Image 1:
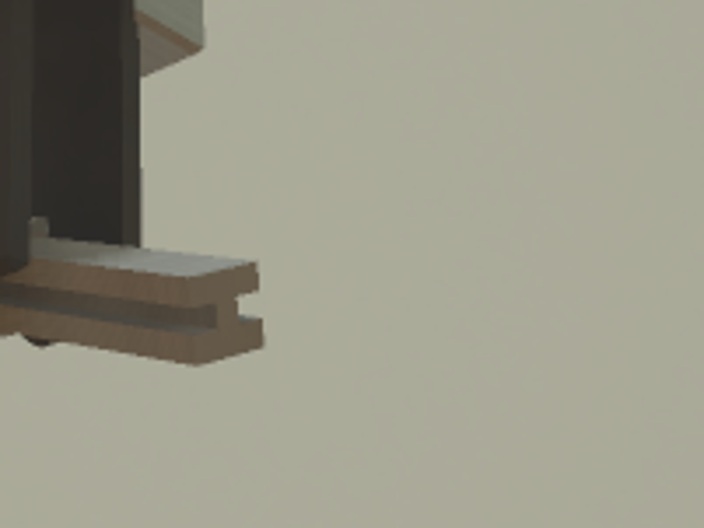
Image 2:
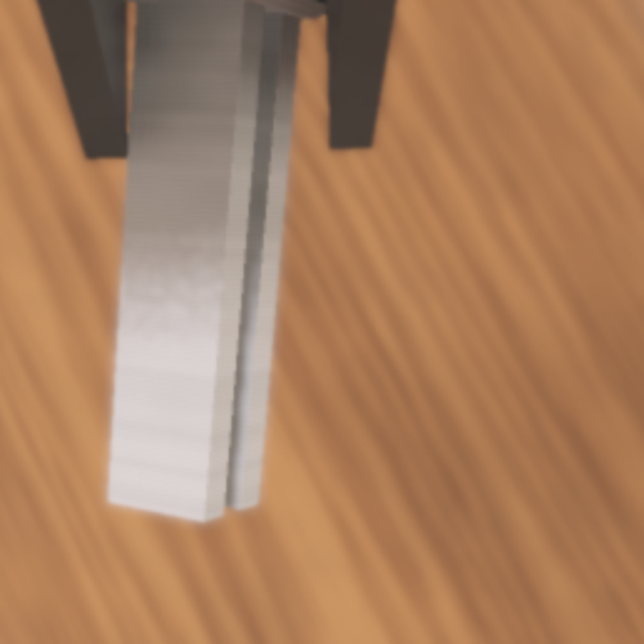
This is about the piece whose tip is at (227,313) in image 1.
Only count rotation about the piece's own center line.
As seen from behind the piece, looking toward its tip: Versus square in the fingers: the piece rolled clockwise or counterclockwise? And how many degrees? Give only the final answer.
28° clockwise
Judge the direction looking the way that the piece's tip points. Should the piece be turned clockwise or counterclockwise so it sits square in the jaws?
counterclockwise
